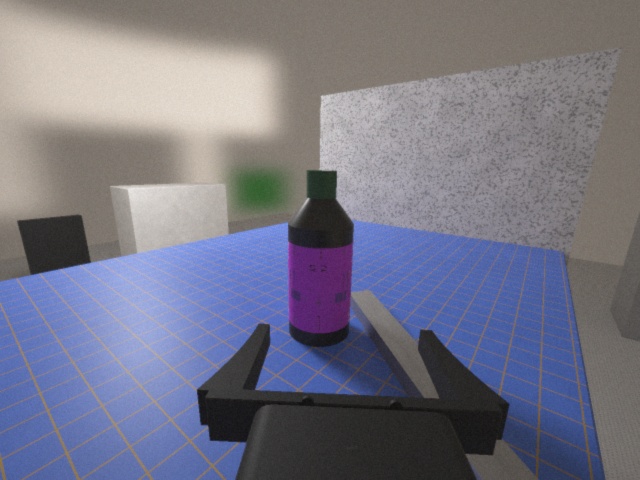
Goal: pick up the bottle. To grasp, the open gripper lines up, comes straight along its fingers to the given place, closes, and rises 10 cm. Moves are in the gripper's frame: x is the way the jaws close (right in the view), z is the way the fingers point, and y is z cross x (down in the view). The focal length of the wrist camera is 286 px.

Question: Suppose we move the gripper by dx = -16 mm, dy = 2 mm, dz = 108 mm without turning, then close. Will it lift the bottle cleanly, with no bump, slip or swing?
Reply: Yes.

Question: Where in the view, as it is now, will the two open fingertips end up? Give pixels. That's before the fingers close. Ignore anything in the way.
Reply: (276, 272) and (368, 275)

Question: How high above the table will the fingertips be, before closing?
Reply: 64 mm

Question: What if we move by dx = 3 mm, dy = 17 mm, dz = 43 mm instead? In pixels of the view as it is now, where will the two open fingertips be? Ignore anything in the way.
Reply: (285, 321) and (403, 325)

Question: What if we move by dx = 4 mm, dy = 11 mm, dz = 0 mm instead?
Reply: (276, 349) and (423, 355)

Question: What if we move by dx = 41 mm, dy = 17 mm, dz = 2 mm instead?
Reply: (335, 358) and (481, 364)
